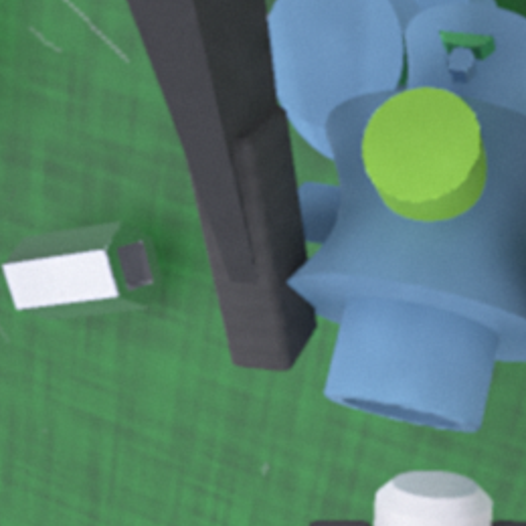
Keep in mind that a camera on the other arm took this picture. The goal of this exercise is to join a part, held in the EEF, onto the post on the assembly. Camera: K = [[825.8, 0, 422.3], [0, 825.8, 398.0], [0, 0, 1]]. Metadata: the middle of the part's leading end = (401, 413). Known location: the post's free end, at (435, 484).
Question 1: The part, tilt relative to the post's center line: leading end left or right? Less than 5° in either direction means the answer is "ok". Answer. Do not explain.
left
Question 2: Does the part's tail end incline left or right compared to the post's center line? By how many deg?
9° right
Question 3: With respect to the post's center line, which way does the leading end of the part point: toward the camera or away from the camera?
toward
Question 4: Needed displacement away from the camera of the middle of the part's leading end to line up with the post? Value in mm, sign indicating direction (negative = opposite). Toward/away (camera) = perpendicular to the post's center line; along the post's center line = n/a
1
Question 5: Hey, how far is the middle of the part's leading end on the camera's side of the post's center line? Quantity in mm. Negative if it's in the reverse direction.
1
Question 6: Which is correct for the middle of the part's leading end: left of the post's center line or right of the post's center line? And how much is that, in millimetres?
5 mm left
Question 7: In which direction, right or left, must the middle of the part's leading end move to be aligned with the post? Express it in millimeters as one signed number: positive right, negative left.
5
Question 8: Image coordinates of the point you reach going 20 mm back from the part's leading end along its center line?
(436, 264)
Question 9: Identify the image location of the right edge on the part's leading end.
(479, 431)
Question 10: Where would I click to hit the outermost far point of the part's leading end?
(398, 420)
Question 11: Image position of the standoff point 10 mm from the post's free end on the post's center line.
(440, 409)
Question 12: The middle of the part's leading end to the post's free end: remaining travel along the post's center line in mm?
9 mm
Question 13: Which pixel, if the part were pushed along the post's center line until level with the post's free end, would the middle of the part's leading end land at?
(397, 483)
